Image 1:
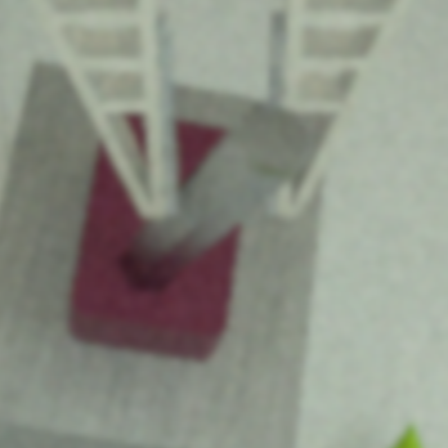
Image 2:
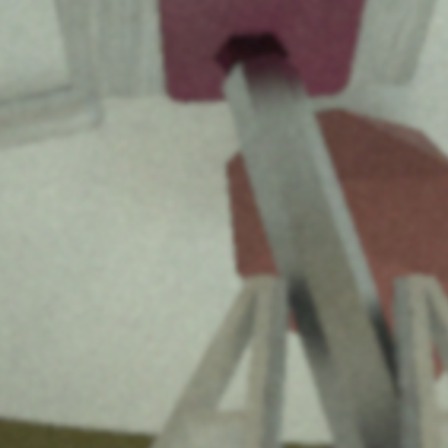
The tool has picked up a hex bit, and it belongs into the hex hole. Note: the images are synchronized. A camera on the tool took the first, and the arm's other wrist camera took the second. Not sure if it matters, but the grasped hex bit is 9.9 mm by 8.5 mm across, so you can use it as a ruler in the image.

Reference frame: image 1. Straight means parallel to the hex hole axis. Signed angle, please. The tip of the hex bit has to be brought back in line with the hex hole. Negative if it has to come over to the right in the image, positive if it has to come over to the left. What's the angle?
-11°
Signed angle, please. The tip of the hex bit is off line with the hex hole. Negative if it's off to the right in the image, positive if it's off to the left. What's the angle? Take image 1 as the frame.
11°
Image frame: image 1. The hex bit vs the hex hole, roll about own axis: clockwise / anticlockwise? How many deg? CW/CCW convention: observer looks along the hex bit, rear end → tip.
anticlockwise, 7°
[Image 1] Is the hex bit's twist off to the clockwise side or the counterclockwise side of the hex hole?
counterclockwise
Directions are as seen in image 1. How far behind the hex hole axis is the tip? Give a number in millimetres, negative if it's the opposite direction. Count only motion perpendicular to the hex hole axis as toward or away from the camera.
0.9
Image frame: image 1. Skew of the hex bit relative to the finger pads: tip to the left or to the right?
left
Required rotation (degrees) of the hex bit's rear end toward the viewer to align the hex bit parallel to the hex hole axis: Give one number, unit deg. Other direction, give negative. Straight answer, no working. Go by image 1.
-6
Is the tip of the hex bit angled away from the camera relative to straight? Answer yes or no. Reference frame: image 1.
yes
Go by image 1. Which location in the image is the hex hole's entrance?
(148, 265)
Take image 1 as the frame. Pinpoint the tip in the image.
(155, 253)
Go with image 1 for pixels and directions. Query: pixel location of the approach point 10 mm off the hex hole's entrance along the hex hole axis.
(154, 241)
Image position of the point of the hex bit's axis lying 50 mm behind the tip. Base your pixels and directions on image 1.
(264, 150)
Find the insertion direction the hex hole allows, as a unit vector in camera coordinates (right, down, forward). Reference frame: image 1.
[-0.15, 0.22, 0.96]
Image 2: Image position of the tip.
(258, 72)
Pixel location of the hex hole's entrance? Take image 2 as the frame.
(251, 56)
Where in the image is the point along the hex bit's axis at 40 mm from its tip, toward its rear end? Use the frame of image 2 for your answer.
(358, 375)
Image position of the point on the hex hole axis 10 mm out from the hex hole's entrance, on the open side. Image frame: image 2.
(258, 117)
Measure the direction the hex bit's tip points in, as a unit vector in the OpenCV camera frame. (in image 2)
[-0.31, -0.85, 0.42]
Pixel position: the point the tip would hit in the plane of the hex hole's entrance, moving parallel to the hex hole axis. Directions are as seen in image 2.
(256, 51)
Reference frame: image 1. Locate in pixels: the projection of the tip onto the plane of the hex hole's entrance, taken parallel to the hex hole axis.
(153, 261)
